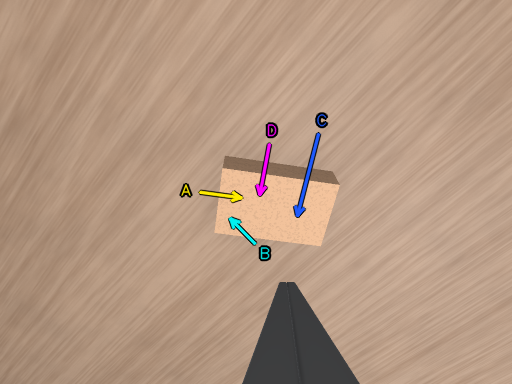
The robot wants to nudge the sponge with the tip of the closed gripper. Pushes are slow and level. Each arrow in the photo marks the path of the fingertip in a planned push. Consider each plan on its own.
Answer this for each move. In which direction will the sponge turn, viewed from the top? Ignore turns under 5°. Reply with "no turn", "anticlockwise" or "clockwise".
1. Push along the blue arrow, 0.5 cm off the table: clockwise
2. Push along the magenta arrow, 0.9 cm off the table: anticlockwise
